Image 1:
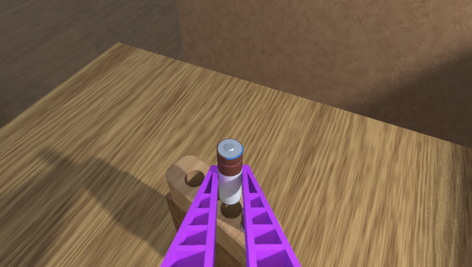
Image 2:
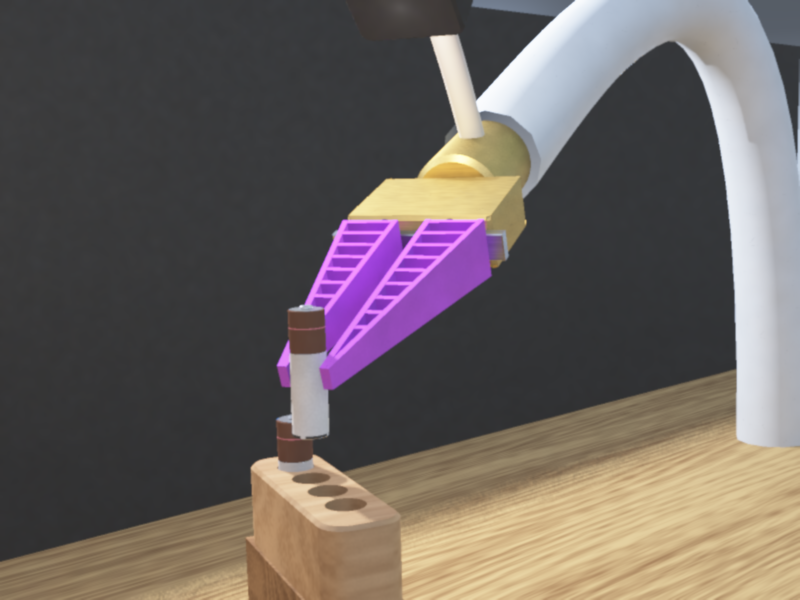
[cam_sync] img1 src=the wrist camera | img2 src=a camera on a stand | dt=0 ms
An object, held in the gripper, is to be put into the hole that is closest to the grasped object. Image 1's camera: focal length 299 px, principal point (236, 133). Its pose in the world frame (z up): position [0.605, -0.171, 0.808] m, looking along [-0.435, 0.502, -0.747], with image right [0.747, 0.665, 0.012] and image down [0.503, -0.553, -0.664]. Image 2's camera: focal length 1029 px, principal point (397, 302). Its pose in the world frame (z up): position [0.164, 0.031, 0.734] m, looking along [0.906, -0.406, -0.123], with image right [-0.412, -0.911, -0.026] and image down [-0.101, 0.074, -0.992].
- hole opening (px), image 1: (231, 208)
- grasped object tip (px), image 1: (230, 195)
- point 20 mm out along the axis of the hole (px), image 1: (231, 193)
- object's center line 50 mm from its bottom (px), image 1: (229, 148)
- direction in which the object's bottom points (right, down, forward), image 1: [-0.01, 0.66, 0.75]
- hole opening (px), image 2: (311, 478)
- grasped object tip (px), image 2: (311, 435)
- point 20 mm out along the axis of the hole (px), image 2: (309, 428)
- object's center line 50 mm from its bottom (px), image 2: (306, 308)
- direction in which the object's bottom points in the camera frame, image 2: [0.03, 0.99, 0.12]
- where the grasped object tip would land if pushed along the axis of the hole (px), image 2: (312, 478)
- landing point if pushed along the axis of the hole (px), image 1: (230, 208)
